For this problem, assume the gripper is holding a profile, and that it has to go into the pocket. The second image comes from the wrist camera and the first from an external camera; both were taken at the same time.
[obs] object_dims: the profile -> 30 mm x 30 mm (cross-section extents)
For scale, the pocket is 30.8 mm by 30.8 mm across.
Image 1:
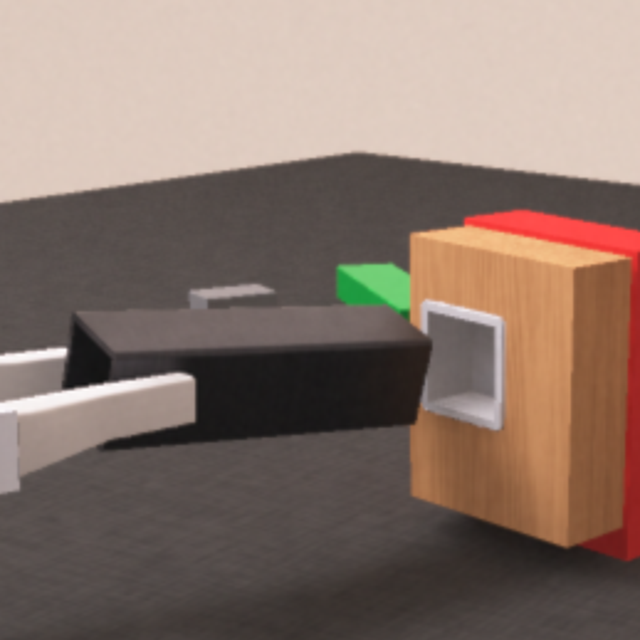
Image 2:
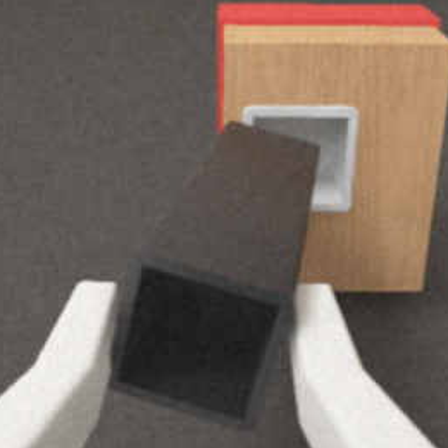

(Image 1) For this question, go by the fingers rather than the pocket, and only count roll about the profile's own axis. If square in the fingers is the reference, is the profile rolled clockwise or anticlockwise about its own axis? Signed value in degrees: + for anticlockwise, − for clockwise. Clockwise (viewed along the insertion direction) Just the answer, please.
-13
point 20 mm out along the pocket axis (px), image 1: [413, 376]
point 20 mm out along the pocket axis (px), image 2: [304, 186]
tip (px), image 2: [262, 177]
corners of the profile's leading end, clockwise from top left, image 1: [383, 302], [434, 340], [415, 427], [366, 386]
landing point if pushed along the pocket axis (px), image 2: [260, 160]
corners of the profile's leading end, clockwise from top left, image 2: [227, 118], [322, 145], [295, 233], [205, 207]
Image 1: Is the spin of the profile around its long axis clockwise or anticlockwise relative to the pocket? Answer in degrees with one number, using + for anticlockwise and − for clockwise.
-13
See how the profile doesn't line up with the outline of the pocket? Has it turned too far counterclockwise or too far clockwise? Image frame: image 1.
clockwise
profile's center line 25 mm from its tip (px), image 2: [251, 204]
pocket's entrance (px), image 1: [460, 365]
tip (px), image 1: [399, 364]
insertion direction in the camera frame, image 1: [0.59, -0.19, 0.78]
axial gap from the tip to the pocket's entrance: 15 mm
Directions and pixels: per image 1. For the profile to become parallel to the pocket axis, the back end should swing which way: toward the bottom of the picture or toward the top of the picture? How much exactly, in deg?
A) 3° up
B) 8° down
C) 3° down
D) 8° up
B
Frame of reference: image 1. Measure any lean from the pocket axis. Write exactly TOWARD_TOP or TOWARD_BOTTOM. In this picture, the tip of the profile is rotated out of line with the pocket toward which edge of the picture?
TOWARD_BOTTOM
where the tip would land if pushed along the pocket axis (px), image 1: [433, 357]
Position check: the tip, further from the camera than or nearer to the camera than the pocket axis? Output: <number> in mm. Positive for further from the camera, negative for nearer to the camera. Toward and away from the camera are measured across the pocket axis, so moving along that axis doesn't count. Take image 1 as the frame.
12
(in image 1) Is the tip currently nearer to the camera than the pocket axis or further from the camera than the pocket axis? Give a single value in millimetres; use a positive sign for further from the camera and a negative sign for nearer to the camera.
12
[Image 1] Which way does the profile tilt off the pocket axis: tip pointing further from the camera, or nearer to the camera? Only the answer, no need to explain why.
nearer
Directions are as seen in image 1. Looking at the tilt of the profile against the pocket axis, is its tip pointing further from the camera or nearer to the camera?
nearer
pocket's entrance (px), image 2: [298, 161]
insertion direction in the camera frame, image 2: [0.01, -0.41, 0.91]
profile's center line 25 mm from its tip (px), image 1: [329, 368]
